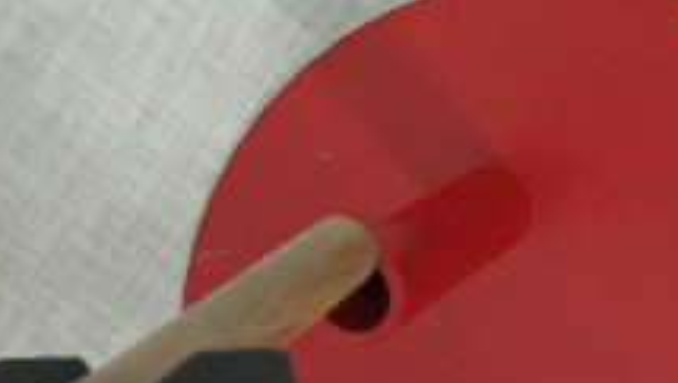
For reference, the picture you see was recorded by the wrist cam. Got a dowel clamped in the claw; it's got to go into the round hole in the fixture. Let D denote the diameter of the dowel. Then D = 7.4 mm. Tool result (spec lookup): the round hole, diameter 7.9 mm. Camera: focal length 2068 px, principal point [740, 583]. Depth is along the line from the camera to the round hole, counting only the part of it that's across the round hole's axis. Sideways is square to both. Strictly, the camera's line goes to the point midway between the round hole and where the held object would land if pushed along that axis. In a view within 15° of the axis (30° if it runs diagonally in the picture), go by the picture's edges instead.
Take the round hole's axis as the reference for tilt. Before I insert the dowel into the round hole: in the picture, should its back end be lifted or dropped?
Lifted
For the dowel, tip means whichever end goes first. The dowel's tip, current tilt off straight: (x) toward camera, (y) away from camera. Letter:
y
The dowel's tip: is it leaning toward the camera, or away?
away
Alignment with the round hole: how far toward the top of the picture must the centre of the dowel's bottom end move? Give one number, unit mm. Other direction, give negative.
-4.3
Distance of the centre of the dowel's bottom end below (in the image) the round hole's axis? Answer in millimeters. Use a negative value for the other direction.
-4.3
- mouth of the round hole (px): [353, 295]
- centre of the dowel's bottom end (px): [340, 252]
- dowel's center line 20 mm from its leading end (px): [281, 296]
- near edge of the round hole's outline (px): [384, 277]
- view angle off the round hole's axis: 23°
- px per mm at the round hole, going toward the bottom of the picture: 10.0
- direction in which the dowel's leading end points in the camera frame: [0.09, -0.35, 0.93]
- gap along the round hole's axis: 1.9 mm
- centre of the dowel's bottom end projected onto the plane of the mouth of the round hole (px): [346, 249]
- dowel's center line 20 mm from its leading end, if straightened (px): [266, 293]
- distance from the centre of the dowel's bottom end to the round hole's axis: 4.8 mm
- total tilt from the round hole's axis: 4°
